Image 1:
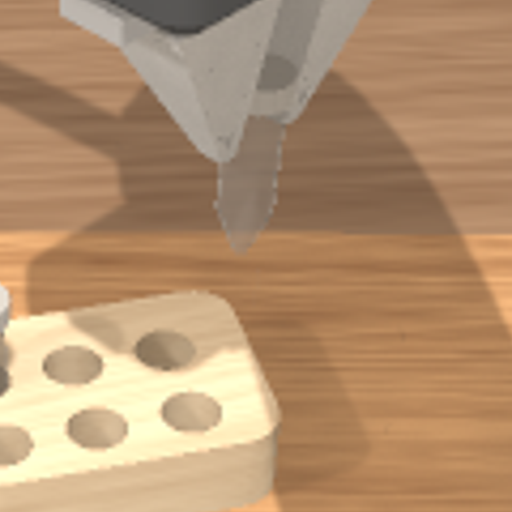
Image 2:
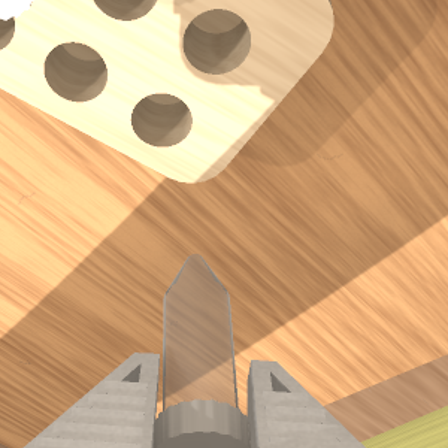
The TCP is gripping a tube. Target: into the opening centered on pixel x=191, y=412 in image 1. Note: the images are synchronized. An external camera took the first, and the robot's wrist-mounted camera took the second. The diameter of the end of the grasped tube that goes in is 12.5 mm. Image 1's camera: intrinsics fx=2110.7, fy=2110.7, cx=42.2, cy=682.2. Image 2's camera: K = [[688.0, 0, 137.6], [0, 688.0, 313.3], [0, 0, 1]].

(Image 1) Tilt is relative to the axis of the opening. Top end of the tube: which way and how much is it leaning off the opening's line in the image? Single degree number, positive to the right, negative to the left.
2.2°
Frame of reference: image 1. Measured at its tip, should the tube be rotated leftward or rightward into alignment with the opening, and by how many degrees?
Rightward, 2.2°
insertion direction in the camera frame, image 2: [0.08, -0.74, 0.66]
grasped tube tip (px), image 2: (195, 259)
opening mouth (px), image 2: (161, 121)
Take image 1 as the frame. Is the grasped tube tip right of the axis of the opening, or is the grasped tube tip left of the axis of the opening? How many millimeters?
right, 8.5 mm
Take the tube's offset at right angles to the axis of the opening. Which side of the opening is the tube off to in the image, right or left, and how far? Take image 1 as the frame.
Right, 8.5 mm
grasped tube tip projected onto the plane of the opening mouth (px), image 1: (228, 399)
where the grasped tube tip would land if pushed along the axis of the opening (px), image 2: (200, 134)
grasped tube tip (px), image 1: (239, 250)
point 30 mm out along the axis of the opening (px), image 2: (153, 200)
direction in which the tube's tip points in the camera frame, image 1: [-0.03, 0.68, 0.74]
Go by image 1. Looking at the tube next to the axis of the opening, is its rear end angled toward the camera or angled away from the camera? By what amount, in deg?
away, 2.1 degrees
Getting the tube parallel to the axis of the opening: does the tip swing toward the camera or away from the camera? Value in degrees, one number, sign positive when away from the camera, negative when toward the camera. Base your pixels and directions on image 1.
2.1
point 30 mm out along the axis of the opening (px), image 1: (197, 312)
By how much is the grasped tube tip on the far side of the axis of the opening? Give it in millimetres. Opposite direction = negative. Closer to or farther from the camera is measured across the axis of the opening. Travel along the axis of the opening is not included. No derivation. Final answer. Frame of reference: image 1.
5.0
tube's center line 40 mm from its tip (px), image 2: (201, 433)
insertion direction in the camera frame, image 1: [0.01, 0.65, 0.76]
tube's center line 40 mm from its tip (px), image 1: (258, 90)
